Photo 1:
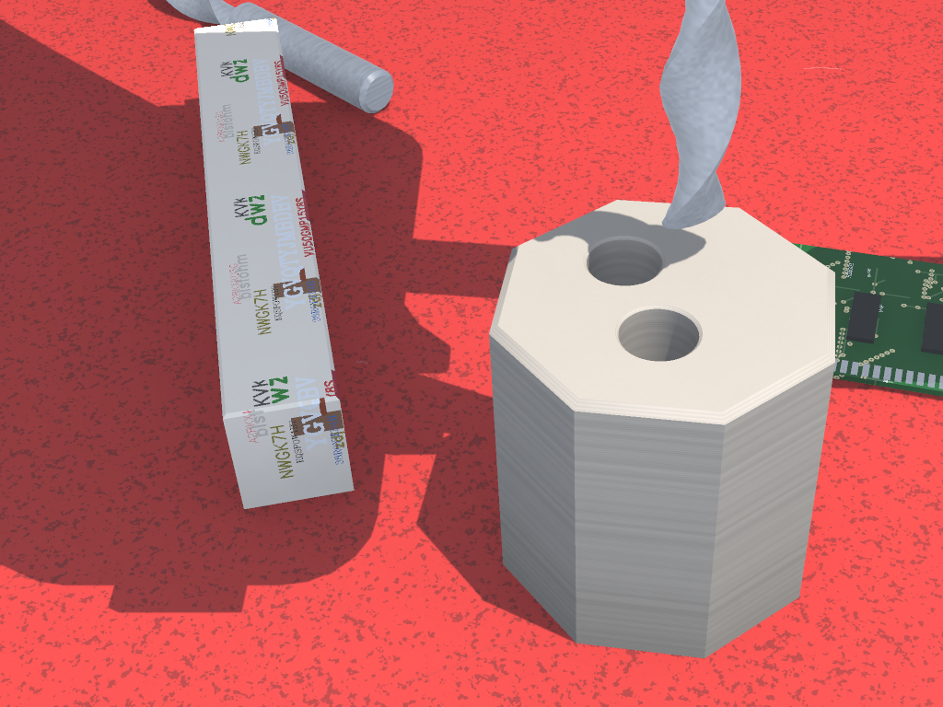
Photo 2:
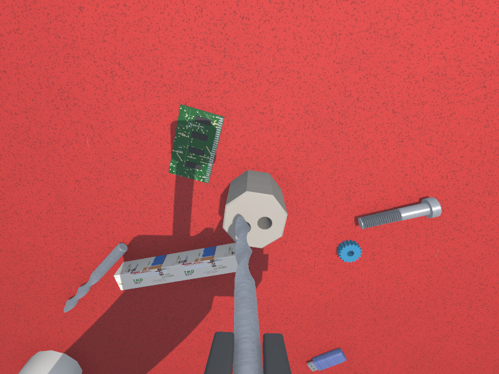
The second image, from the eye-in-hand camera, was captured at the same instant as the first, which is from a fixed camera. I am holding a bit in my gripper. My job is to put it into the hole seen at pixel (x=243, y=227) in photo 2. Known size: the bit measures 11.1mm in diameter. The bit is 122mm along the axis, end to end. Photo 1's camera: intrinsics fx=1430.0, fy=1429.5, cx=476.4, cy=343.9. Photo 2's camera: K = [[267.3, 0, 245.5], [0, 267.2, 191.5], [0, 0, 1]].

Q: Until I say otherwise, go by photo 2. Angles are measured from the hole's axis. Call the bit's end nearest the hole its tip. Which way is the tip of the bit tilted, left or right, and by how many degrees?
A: Left, 3 degrees

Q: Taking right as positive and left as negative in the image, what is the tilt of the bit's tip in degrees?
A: -3°

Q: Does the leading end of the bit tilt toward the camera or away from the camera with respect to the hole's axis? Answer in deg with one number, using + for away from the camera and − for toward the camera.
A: -1

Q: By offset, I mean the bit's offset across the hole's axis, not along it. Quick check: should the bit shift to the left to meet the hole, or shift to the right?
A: It should shift to the right.

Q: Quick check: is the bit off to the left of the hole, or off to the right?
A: It's off to the left.

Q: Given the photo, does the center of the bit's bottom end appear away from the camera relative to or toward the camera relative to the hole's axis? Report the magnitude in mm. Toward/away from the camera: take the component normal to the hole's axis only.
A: Toward, 10.1 mm
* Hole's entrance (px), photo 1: (624, 260)
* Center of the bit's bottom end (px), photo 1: (694, 213)
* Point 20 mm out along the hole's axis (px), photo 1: (626, 149)
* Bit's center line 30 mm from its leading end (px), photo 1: (702, 38)
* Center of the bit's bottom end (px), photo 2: (242, 221)
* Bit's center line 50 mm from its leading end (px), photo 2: (244, 264)
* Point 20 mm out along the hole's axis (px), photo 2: (242, 241)
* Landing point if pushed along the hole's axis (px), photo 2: (242, 216)
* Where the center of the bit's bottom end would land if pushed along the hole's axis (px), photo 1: (691, 257)

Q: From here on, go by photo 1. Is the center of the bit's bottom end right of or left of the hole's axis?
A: Right

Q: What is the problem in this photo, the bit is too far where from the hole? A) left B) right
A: B
